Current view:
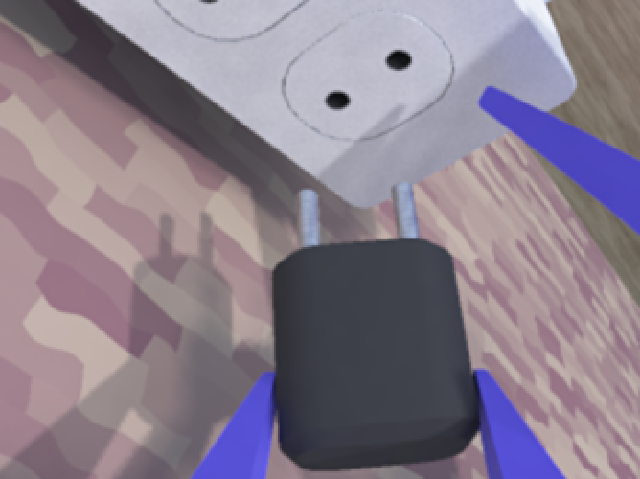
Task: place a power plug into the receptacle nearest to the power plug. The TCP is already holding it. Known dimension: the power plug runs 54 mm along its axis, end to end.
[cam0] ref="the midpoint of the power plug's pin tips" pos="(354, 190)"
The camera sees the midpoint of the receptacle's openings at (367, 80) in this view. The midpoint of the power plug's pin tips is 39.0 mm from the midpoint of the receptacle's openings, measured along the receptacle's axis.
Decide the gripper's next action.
Tilt the power plug's back end 3° left and 7° closer to the camera, pivoting on its tip. Roll it 39° counterclockwise, as seen from its back end. Move the power plug 3.9 mm right and 3.1 mm farther from the camera. Then push it straight in.
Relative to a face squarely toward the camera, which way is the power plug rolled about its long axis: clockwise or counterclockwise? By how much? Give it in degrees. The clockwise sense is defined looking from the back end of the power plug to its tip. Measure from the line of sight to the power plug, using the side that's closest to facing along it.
clockwise, 2°
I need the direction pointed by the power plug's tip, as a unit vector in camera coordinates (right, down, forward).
[-0.10, -0.87, 0.48]
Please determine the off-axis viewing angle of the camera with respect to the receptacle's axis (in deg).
38°
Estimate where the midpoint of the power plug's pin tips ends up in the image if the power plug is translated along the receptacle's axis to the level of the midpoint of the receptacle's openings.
(350, 71)
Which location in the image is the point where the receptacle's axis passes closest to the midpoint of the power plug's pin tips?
(373, 200)
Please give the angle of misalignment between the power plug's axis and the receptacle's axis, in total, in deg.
7°
